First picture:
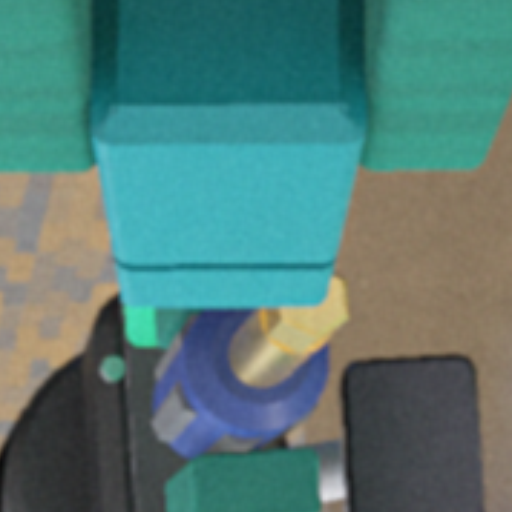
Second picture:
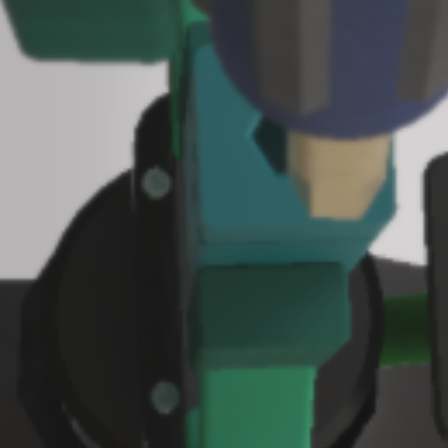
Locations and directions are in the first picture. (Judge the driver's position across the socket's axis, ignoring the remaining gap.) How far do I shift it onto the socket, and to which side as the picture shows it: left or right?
9.8 mm to the left

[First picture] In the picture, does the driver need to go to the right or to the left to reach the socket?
It needs to go to the left.

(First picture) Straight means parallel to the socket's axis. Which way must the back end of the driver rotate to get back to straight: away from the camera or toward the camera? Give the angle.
Toward the camera, 4°

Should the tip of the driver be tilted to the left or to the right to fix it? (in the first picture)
The tip should be tilted to the left.

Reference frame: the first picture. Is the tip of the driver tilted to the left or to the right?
The tip is tilted to the right.

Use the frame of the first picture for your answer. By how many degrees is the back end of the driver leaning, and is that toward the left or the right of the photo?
8°, toward the left.
